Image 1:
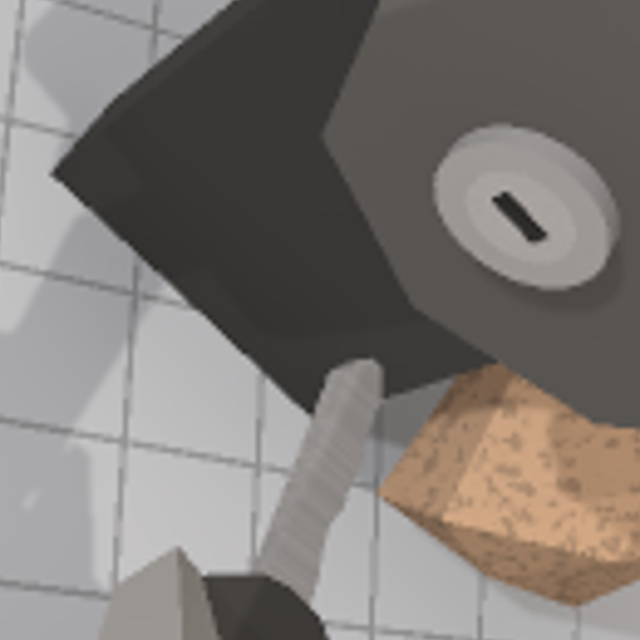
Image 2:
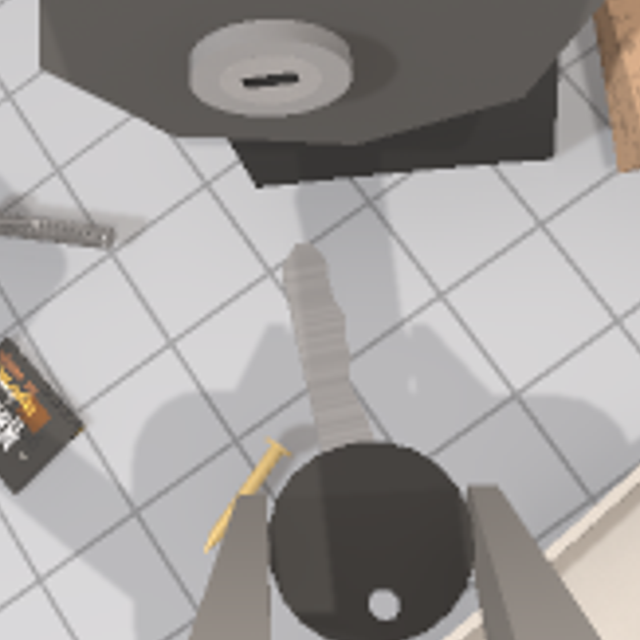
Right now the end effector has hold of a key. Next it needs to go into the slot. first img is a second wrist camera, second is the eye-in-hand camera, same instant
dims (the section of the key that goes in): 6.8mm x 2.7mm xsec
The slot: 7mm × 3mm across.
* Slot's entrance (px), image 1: (520, 218)
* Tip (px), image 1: (367, 364)
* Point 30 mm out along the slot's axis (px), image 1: (398, 423)
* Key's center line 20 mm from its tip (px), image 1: (306, 523)
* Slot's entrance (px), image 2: (270, 80)
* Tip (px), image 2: (302, 247)
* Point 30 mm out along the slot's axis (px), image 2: (278, 307)
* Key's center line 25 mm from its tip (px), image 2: (343, 425)
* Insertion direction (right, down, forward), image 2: [-0.04, -0.98, 0.20]
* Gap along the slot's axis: 17.2 mm
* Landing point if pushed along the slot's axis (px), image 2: (297, 130)
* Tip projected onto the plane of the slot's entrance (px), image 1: (433, 259)
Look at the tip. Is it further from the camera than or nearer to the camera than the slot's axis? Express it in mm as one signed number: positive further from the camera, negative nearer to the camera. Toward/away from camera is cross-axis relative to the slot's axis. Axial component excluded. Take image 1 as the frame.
14.3
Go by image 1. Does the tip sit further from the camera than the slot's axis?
Yes
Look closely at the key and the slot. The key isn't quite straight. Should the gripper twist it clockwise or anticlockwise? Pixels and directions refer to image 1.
anticlockwise
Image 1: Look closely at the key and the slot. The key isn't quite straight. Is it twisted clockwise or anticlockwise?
clockwise
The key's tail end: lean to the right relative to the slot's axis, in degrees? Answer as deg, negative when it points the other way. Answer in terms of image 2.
10
